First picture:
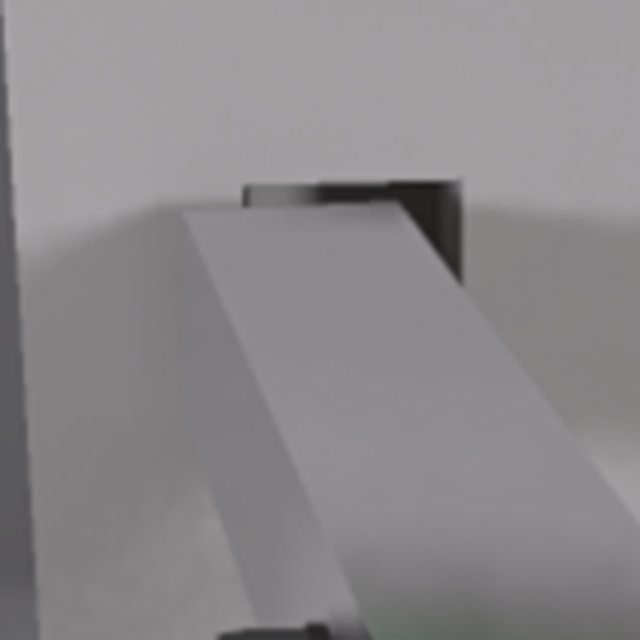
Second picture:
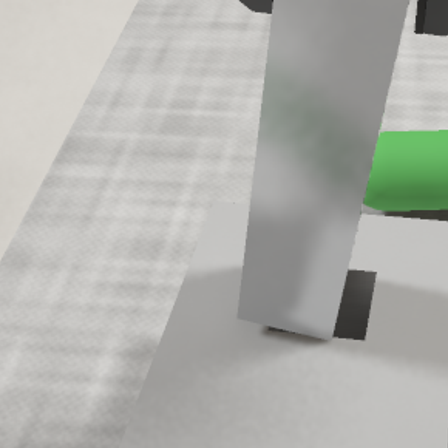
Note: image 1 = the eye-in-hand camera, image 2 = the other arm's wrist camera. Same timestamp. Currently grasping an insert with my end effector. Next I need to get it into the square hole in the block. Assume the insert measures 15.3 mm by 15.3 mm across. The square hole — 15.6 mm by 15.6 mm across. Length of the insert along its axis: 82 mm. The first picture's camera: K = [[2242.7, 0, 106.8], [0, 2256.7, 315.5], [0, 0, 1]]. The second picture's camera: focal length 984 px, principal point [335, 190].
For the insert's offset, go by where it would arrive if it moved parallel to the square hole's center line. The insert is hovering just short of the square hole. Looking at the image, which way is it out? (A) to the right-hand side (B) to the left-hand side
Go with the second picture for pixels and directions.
B
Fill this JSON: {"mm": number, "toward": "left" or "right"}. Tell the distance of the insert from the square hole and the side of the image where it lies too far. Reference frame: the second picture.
{"mm": 4.8, "toward": "left"}
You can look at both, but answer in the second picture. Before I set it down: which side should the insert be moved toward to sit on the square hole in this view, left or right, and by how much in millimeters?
Right, 4.8 millimeters
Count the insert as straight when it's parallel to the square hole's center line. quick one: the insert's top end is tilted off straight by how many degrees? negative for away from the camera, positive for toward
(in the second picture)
+5°
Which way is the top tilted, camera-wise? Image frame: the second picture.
Toward the camera.
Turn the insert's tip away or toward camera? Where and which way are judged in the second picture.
toward
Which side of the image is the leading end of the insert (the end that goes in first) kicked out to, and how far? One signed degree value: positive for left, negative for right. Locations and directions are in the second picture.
9°
